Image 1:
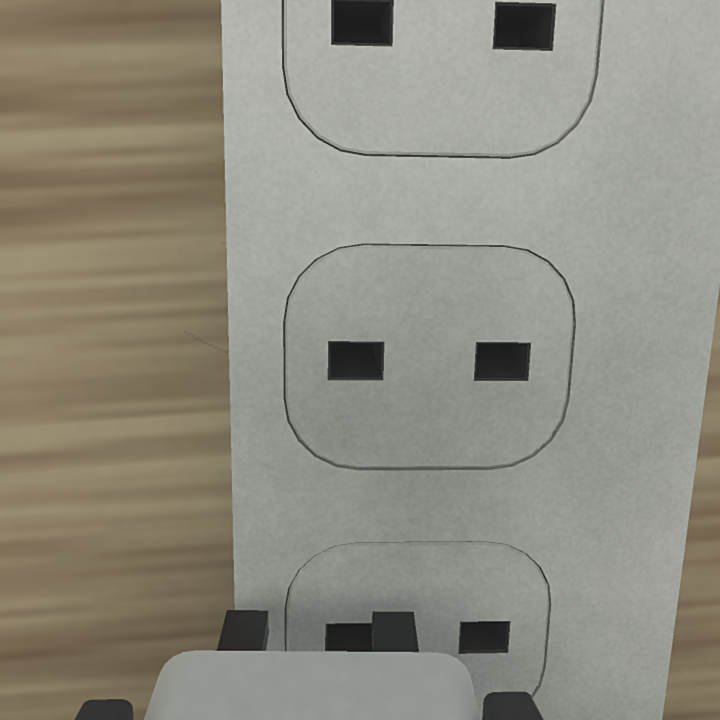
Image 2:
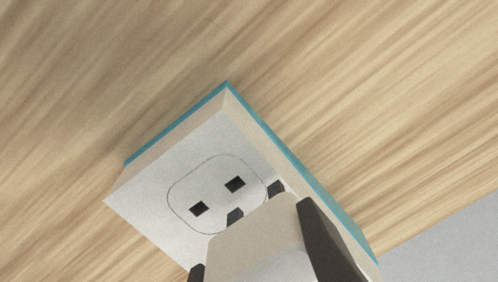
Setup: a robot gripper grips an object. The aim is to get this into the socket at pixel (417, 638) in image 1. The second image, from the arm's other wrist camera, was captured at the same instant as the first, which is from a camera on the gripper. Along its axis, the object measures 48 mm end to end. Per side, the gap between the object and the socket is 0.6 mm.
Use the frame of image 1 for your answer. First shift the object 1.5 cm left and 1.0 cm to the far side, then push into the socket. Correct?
No. That move goes the wrong way. Tilt the object's tail end 2 deg right, pivoting on its tip. Shift the object 1.5 cm right and 1.0 cm to the far side. Then push it straight in.
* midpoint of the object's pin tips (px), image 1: [320, 620]
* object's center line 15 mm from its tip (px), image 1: [317, 681]
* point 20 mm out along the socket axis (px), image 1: [434, 719]
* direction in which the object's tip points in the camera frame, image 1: [-0.02, -0.27, 0.96]
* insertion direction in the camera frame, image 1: [-0.06, -0.27, 0.96]
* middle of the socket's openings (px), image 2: [216, 197]
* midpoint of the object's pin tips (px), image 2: [254, 199]
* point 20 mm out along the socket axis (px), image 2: [212, 226]
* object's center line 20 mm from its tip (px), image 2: [257, 229]
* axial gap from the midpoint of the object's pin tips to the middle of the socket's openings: 0.7 cm
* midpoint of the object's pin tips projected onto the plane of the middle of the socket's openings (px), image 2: [254, 190]
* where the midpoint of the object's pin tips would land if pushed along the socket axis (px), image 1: [320, 596]

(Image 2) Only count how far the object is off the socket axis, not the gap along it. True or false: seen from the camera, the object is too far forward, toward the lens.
True

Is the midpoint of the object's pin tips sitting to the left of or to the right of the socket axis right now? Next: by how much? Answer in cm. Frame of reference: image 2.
1.7 cm right

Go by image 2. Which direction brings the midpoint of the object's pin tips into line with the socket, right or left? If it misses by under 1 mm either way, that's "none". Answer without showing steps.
left
